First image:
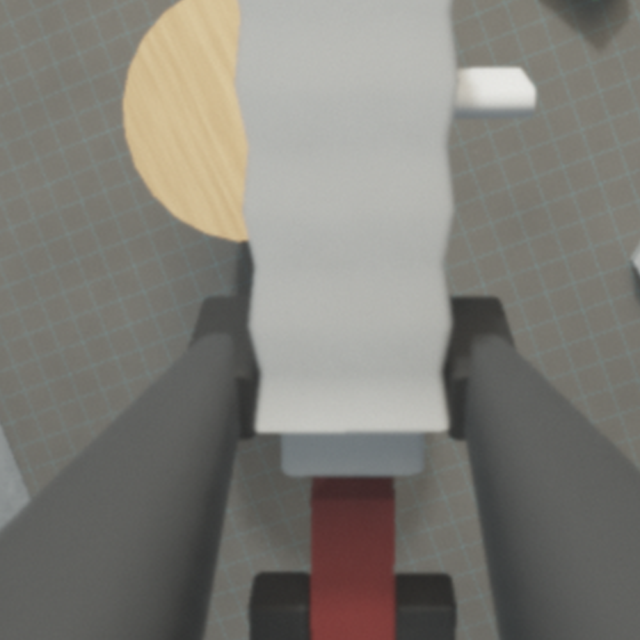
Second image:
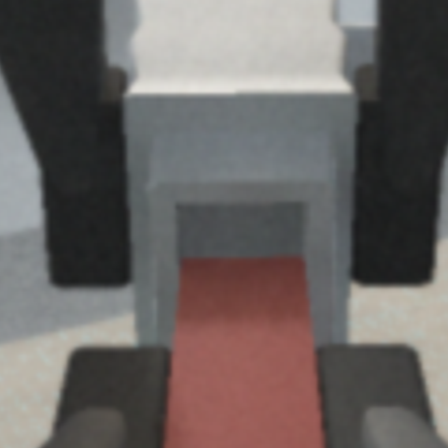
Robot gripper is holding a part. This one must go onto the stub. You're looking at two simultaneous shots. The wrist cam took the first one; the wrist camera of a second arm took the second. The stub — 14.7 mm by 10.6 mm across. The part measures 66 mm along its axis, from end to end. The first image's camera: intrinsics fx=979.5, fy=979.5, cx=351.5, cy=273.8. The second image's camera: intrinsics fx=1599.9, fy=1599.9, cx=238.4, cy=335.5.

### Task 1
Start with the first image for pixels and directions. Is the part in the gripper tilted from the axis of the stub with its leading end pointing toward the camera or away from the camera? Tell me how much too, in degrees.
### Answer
Away, 10°

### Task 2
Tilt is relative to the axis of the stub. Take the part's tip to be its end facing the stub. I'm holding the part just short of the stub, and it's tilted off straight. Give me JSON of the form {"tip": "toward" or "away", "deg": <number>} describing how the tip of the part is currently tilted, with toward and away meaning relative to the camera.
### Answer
{"tip": "away", "deg": 10}

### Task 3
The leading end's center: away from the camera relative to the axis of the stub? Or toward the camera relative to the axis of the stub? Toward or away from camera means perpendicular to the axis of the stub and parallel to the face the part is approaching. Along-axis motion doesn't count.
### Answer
Toward

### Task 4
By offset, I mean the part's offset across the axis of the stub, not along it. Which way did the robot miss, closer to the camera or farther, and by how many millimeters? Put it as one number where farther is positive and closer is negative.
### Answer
-2 mm

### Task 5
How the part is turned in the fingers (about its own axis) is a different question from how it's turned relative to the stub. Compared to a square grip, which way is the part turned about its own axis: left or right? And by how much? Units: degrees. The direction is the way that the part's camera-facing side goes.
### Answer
0°
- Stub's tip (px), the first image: (353,460)
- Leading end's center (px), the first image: (353,428)
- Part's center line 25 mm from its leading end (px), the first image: (350,246)
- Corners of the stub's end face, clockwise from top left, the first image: (327,442), (378,442), (380,479), (325,479)
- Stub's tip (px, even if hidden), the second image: (243,326)
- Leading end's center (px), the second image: (243,278)
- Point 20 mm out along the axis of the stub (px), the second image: (242,242)
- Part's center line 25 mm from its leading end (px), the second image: (238,149)
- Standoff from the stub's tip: 5 mm
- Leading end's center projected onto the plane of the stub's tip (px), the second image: (243,303)
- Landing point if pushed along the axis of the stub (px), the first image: (353,467)

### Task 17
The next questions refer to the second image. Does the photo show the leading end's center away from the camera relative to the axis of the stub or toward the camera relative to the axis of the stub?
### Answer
Toward

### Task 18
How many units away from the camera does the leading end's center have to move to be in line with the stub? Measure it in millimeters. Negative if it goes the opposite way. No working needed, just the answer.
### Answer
+2
